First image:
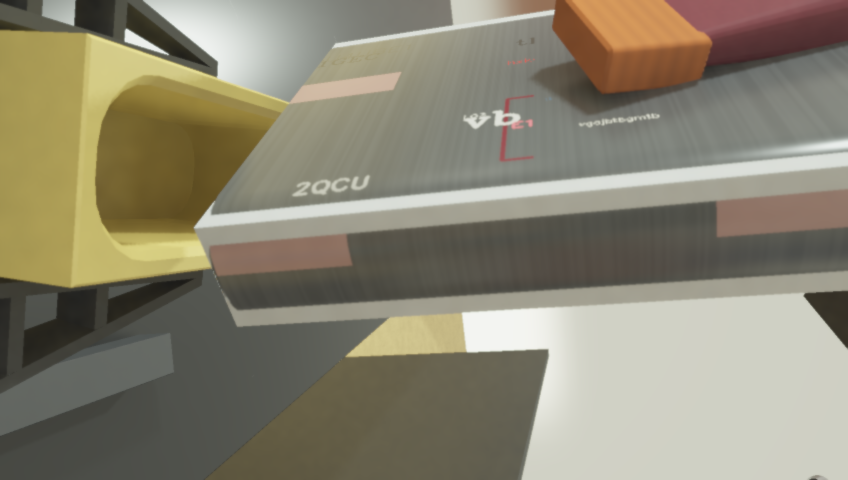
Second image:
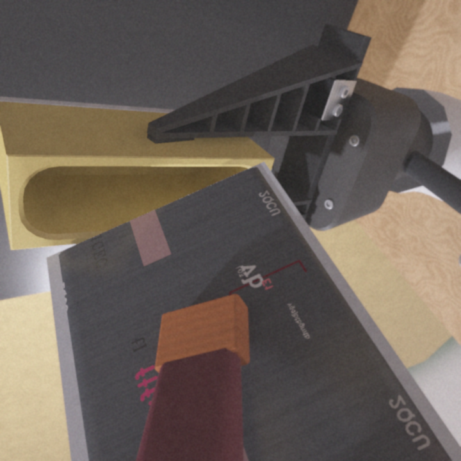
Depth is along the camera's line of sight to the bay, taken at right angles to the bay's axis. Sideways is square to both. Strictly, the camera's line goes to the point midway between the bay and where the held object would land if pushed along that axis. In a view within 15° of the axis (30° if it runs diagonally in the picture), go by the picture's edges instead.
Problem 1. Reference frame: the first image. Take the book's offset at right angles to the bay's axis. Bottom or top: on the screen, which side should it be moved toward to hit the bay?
bottom
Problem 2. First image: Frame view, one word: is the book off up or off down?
up
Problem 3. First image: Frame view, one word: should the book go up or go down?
down
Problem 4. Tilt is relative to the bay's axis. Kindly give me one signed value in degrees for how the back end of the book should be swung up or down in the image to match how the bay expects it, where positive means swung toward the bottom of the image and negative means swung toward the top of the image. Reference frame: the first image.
+11°
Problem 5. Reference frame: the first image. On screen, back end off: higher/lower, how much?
Higher, 11°
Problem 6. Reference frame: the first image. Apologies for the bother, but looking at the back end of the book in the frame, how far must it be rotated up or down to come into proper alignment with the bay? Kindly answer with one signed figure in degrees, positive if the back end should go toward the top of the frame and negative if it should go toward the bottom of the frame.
-11°
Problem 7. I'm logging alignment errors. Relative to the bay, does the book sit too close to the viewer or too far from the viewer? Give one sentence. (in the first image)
It sits too close to the viewer.
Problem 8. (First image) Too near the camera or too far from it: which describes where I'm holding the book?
Too near the camera.
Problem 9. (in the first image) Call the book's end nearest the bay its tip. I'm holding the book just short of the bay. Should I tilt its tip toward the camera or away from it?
Away from the camera.
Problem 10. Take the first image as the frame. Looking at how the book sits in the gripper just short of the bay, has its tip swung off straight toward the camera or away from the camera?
Its tip has swung 3° toward the camera.
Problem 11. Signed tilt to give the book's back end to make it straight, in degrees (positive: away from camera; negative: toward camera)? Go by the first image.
-3°
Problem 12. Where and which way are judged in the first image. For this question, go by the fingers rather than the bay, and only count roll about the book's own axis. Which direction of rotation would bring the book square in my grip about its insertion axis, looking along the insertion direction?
Counterclockwise
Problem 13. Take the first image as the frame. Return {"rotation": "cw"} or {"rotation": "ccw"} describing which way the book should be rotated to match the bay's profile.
{"rotation": "cw"}
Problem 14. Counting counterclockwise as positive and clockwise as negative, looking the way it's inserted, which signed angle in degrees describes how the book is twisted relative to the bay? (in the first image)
32°
